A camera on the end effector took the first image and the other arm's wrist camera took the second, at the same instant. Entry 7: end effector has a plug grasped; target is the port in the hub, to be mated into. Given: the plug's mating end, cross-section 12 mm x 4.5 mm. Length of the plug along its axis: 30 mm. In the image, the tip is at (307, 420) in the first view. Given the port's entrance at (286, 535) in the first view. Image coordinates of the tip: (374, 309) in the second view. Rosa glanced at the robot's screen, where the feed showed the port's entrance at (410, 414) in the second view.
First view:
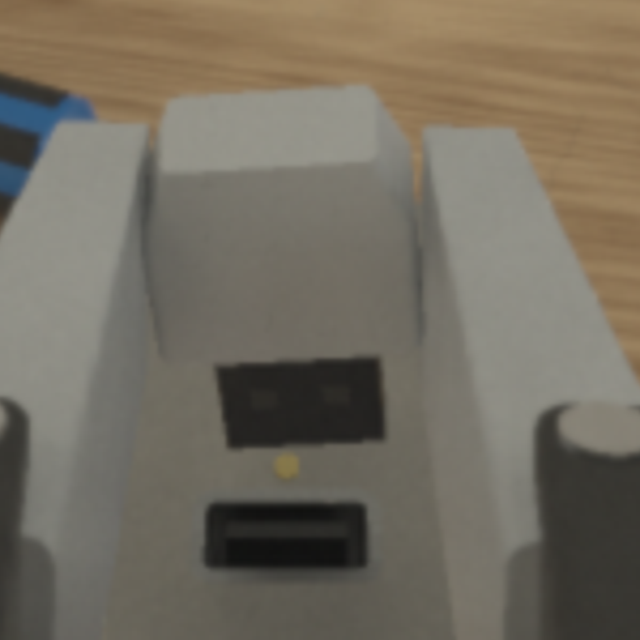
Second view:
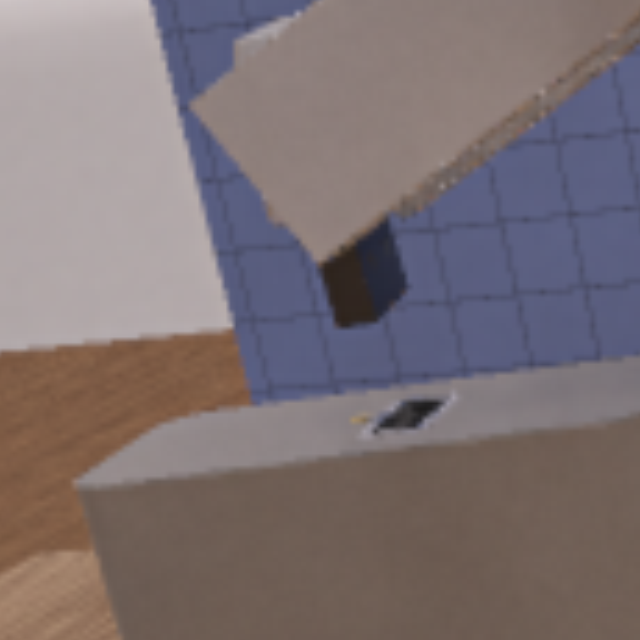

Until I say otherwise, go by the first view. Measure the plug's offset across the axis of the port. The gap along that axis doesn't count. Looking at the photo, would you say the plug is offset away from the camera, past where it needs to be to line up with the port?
Yes

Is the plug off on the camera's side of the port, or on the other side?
the other side

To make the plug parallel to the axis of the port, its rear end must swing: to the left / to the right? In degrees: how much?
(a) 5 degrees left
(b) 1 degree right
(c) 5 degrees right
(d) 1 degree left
c

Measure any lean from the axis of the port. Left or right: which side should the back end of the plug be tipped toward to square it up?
Right

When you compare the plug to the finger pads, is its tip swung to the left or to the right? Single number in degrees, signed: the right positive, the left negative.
6

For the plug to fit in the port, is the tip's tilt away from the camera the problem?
No

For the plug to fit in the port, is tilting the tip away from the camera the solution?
Yes
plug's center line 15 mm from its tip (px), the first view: (289, 281)
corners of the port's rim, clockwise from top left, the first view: (206, 502), (367, 502), (369, 569), (202, 569)
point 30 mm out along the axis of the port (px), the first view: (281, 273)
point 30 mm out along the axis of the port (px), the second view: (344, 130)
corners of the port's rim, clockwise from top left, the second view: (367, 434), (403, 402), (451, 396), (417, 428)
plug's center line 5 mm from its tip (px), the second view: (360, 263)
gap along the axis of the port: 11 mm
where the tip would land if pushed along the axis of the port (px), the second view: (398, 412)
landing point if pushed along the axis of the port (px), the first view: (307, 512)

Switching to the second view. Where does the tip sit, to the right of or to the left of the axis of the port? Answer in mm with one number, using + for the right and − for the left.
-1
